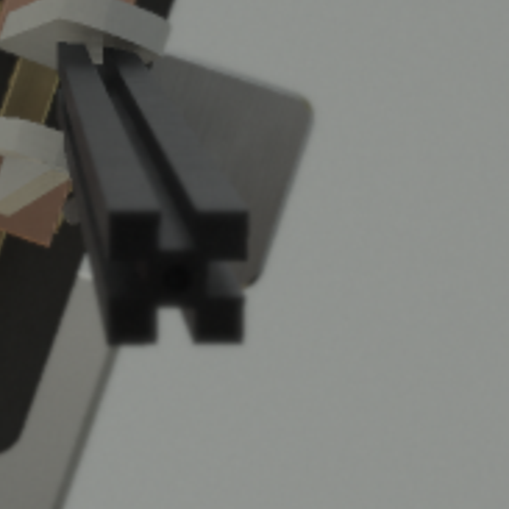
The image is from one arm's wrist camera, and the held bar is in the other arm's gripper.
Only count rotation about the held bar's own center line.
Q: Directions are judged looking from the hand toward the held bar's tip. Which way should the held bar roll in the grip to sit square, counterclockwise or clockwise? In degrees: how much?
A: Counterclockwise, 20 degrees
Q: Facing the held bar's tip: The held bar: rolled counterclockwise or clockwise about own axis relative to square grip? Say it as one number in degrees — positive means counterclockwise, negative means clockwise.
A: 20
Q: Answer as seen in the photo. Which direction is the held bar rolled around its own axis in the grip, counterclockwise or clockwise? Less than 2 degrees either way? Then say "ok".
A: Counterclockwise
